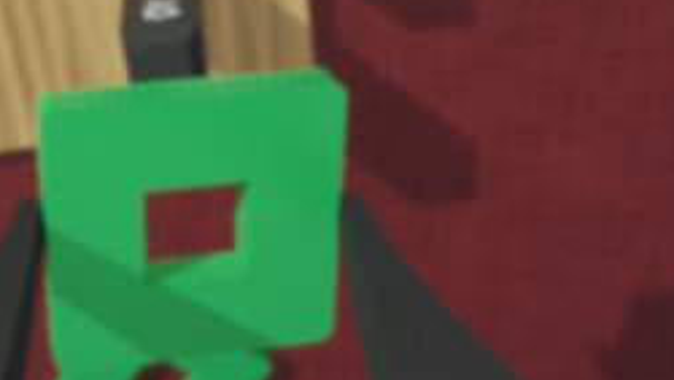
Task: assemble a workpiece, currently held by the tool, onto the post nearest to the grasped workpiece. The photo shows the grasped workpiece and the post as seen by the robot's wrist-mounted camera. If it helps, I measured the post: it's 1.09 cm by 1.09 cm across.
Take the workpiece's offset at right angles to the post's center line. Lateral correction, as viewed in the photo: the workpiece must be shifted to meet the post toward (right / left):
Left

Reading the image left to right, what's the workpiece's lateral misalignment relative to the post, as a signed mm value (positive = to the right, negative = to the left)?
+2.3 mm

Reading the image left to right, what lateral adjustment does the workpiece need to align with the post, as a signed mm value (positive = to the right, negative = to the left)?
-2.3 mm

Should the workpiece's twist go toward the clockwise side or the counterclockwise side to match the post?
counterclockwise

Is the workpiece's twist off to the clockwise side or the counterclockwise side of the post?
clockwise

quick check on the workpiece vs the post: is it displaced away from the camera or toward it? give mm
away from the camera, 2.9 mm

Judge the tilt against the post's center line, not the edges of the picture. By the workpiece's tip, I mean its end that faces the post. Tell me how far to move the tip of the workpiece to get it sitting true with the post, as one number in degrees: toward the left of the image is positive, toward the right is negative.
-11°

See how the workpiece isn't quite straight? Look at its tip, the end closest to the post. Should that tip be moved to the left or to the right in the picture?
Right

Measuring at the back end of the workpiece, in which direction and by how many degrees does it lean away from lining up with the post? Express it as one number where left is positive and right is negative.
-11°
